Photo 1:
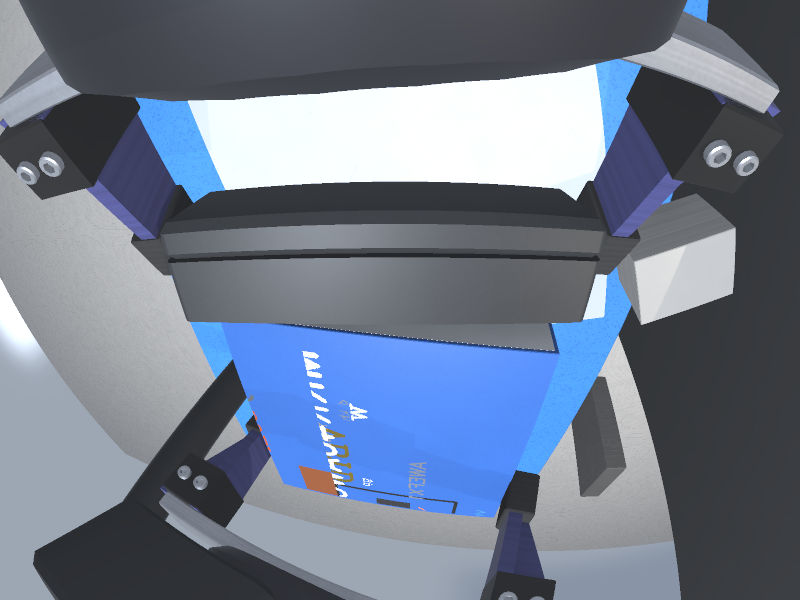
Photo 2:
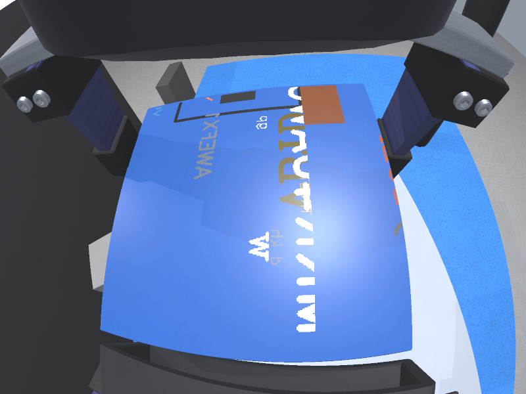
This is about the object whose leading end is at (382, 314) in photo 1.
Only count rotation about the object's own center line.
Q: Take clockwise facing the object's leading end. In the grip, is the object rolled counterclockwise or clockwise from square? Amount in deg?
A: counterclockwise, 10°
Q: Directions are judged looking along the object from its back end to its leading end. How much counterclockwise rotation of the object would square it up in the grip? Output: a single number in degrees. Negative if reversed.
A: 10
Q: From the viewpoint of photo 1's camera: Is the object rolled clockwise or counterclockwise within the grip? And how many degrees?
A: counterclockwise, 10°
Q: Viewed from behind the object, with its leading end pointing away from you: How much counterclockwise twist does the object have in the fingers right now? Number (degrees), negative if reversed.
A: -10
